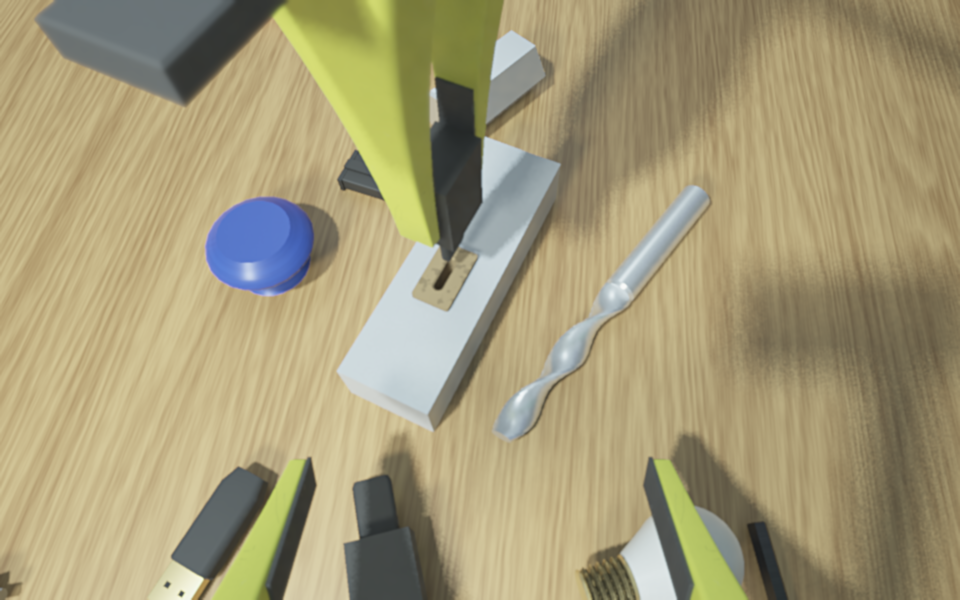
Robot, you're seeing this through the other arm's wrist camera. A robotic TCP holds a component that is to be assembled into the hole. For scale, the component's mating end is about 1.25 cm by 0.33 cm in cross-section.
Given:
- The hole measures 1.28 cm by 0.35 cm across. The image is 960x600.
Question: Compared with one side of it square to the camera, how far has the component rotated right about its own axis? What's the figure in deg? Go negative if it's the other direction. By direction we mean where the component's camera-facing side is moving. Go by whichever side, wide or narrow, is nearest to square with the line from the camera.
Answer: -35
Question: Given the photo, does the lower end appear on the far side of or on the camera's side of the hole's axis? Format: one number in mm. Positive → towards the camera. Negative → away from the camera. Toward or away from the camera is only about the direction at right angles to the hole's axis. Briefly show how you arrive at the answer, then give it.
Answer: Lower end at [453, 248], hole at [444, 274]
Gap along the axis ≈ 7.2 mm
Pushed straight in, it lands at [454, 259]
Its miss has a component of 13.4 px away from the camera
Scale that way ≈ 2.56 px/mm
Offset = 13.4 / 2.56 = 5.2 mm
Answer: -5.2
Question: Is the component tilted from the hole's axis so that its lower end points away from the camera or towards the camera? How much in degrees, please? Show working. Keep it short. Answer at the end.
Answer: Lower end at [453, 248]
30 mm back along its center line: [445, 194]
If it were straight, that would be at [446, 193]
The difference has a component of 1.6 px towards the camera
At about 2.85 px/mm, that's 1.6 / 2.85 = 0.6 mm
Its back end leans asin(0.6 / 30) = 1° that way, so its lower end points away from the camera
Answer: 1° away
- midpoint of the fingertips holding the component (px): [443, 203]
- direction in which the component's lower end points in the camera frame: [0.04, 0.43, 0.90]
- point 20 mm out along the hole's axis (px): [439, 242]
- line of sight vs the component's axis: 31°
